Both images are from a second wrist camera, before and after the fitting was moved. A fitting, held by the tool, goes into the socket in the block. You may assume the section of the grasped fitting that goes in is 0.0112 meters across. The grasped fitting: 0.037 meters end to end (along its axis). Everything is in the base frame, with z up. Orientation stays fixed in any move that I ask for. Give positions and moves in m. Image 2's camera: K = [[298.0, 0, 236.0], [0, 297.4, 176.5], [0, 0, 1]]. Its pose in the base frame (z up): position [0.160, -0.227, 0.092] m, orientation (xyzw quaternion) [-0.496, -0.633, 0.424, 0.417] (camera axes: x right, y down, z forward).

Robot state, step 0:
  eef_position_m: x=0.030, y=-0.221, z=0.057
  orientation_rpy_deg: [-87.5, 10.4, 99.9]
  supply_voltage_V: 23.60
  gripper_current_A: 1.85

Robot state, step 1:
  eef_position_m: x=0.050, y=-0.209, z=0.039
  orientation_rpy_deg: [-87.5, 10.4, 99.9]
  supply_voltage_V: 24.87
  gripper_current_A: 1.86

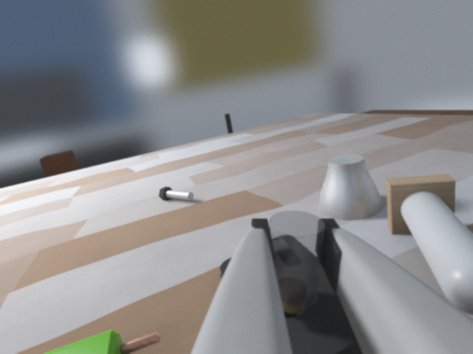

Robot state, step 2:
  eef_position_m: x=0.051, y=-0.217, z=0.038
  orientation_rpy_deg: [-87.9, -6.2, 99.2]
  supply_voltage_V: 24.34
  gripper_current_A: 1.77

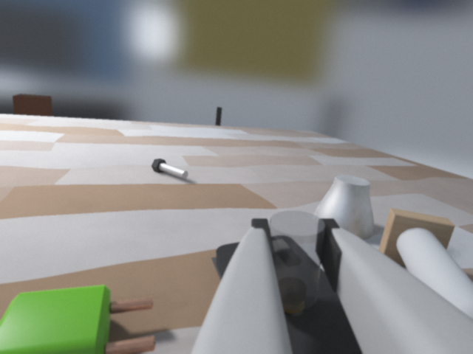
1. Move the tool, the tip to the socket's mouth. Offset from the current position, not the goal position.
x=0.000, y=0.000, z=-0.001
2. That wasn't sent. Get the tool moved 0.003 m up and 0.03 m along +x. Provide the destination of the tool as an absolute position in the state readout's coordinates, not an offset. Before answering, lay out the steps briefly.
Now at x=0.051, y=-0.217, z=0.038
Move by x=0.030, y=0.000, z=0.003
x: 0.051 + 0.030 = 0.081
y: -0.217 + 0.000 = -0.217
z: 0.038 + 0.003 = 0.041
=> x=0.081, y=-0.217, z=0.041
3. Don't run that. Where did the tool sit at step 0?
x=0.030, y=-0.221, z=0.057
